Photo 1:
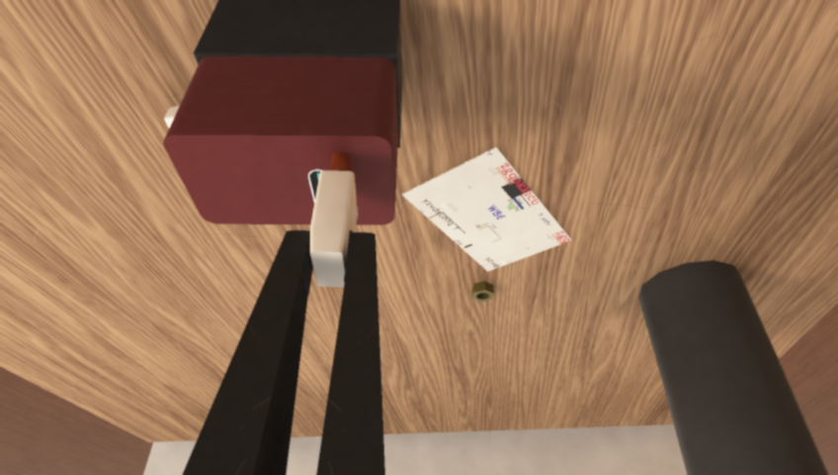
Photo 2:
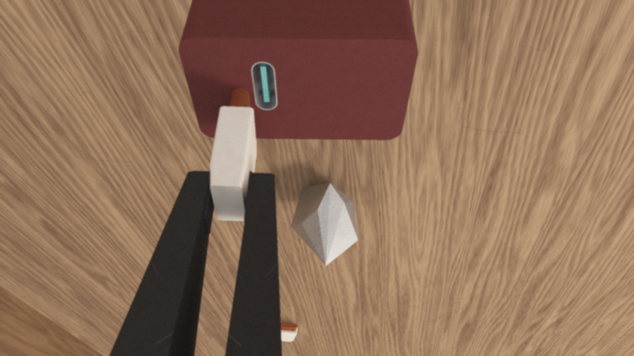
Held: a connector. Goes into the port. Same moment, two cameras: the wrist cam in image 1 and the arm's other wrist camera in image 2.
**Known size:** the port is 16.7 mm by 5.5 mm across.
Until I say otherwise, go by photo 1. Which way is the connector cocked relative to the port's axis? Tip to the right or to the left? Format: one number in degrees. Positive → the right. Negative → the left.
0
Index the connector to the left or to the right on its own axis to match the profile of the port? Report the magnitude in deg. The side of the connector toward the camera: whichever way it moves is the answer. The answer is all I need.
Left, 2°
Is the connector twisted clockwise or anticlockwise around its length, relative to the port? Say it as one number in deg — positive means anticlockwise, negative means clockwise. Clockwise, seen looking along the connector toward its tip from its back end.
-2
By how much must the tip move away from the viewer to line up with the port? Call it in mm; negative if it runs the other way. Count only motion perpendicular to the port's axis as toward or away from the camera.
9
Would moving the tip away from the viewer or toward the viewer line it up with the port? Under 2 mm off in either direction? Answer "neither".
Away
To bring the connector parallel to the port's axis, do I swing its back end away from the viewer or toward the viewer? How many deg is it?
0°
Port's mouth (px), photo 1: (322, 190)
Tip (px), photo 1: (342, 171)
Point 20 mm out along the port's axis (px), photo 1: (313, 245)
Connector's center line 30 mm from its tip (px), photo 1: (330, 259)
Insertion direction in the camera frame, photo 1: [0.00, -0.80, 0.61]
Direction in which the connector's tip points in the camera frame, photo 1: [0.01, -0.80, 0.61]
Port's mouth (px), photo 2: (264, 87)
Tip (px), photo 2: (242, 108)
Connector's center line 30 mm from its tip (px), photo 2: (230, 193)
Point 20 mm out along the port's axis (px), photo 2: (258, 142)
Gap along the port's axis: 0 mm
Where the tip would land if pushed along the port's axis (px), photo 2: (242, 108)
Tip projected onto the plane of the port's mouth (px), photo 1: (343, 171)
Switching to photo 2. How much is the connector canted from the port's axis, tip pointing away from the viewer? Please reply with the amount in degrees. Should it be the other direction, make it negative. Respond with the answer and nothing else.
0
